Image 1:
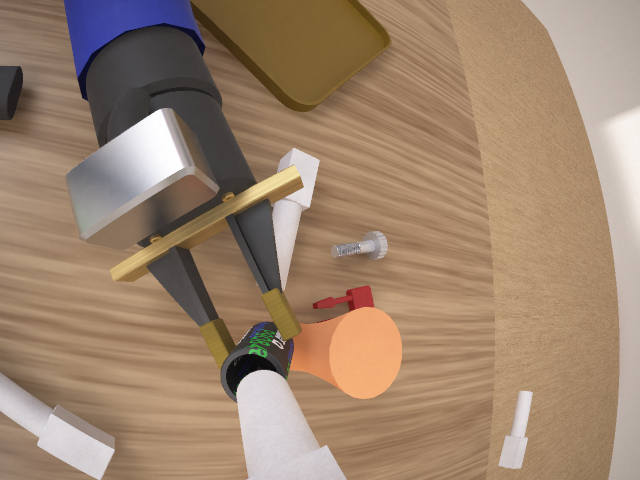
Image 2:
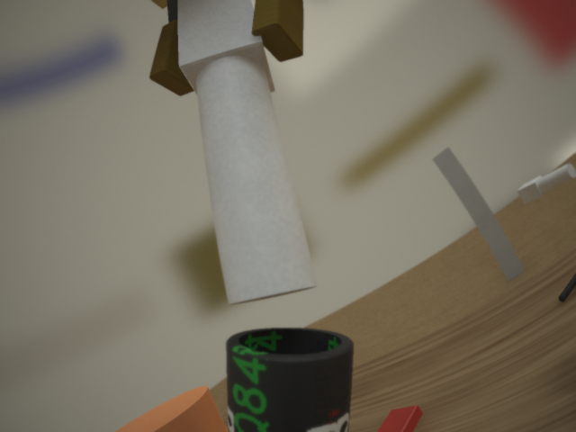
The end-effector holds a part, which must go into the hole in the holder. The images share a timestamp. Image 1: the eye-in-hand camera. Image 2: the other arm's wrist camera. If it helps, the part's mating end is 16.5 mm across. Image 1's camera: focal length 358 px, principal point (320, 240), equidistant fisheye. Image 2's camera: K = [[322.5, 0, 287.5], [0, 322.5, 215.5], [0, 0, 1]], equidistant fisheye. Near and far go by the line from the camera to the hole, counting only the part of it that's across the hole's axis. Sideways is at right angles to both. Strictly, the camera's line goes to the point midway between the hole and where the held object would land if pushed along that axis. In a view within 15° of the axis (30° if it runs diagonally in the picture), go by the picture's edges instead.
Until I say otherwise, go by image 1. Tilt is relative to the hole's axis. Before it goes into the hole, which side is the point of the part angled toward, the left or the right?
It's angled toward the left.
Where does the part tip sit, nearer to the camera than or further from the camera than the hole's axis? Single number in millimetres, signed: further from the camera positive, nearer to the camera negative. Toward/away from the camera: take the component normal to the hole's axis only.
0.1
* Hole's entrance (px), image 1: (252, 379)
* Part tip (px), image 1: (263, 394)
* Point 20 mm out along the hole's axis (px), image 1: (239, 405)
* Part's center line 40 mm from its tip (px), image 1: (288, 470)
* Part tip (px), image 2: (273, 296)
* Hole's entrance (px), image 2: (290, 340)
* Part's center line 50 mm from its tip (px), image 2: (230, 78)
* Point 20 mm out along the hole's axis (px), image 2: (291, 224)
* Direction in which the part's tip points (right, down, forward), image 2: [0.22, 0.94, -0.26]
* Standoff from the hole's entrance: 7.2 mm
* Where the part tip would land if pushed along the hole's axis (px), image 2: (272, 334)
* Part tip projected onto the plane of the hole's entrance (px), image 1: (266, 385)
